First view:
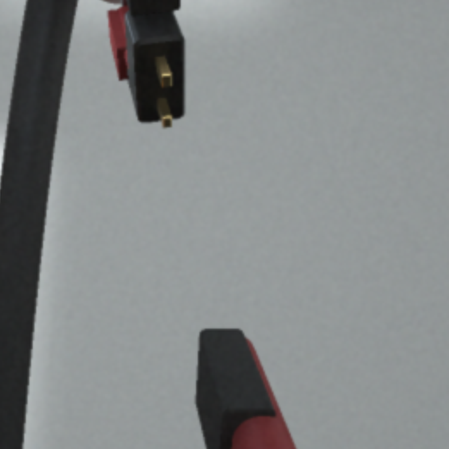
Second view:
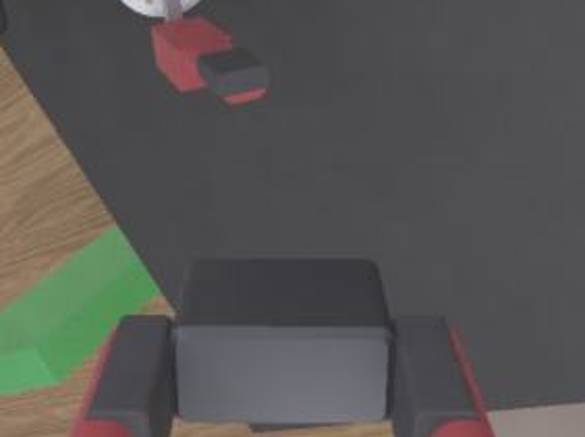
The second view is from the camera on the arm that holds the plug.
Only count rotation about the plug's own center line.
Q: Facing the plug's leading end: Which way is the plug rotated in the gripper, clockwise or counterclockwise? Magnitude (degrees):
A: 0.0°
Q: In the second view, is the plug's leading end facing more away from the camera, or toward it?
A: Away
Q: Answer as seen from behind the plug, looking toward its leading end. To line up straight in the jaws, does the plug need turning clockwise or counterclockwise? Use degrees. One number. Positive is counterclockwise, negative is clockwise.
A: 0.0
